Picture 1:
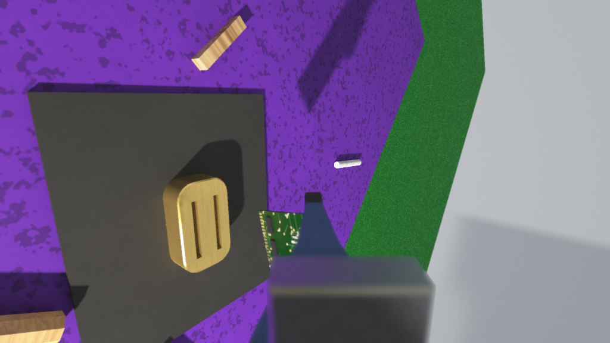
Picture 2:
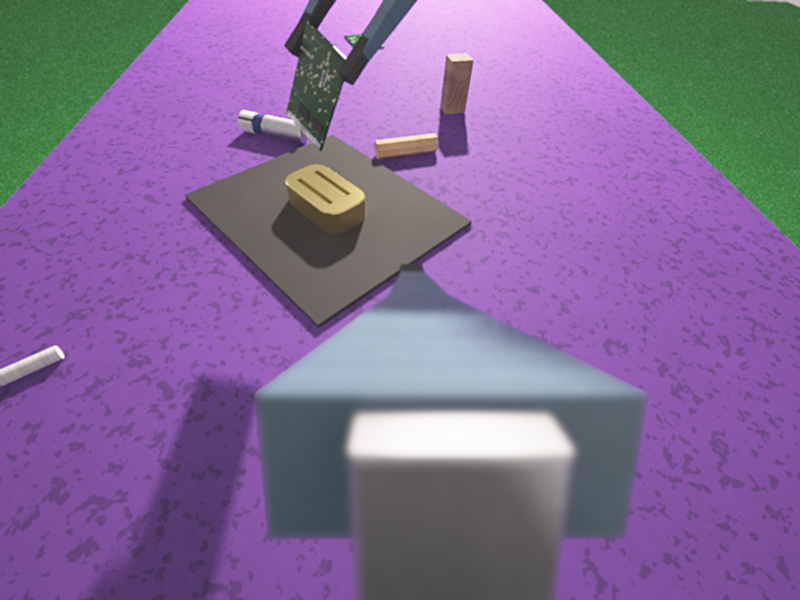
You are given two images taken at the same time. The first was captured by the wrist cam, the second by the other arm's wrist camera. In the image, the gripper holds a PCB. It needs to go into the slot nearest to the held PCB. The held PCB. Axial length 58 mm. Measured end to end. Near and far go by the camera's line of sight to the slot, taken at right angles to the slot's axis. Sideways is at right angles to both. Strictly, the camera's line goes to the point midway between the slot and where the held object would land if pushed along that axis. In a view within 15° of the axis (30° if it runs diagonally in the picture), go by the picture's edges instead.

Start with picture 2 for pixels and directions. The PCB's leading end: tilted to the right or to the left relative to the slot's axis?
Left
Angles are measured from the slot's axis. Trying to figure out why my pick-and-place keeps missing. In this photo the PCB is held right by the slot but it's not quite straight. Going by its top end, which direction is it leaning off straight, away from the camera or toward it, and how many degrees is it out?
Toward the camera, 6°
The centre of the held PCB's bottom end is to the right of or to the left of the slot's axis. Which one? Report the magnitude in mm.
Left, 1.7 mm
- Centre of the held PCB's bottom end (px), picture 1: x=265, y=240
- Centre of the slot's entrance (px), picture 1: x=217, y=222
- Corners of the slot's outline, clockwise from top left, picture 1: x=213, y=195, x=217, y=194, x=221, y=247, x=217, y=249
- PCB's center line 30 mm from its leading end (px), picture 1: x=290, y=247
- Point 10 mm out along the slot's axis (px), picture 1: x=226, y=226
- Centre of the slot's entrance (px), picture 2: x=314, y=190
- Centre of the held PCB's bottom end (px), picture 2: x=303, y=132
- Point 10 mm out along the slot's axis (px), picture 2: x=312, y=179
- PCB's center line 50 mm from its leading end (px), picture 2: x=324, y=54
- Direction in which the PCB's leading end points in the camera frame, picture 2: [-0.41, 0.58, 0.71]
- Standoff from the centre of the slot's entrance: 46.1 mm
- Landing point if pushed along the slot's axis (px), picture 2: x=312, y=191
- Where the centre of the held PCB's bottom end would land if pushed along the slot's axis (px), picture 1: x=220, y=221
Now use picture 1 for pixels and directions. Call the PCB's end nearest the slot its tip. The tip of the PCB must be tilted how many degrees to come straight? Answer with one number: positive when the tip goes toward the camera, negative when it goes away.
+22°
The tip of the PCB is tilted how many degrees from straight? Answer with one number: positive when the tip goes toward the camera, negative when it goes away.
-22°
